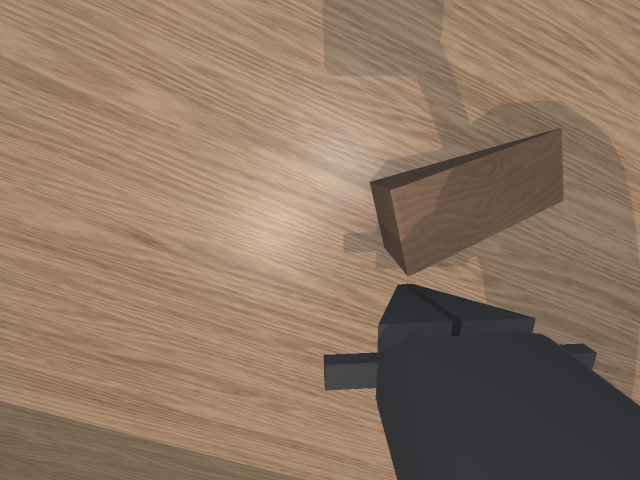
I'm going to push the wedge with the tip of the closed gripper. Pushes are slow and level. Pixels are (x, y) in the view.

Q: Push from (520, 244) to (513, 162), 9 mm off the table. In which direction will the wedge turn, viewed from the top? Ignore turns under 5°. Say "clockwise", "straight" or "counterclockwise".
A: counterclockwise
